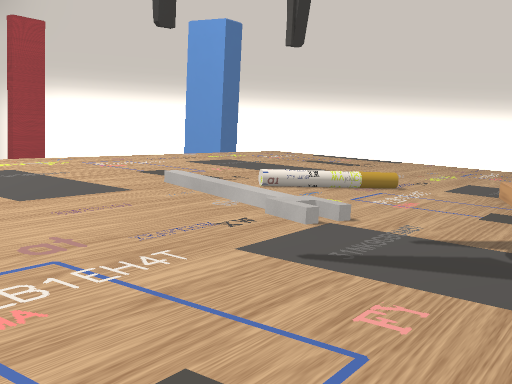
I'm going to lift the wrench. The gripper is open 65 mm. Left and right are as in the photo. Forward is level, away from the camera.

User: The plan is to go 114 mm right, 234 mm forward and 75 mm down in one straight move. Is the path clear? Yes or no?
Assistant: Yes
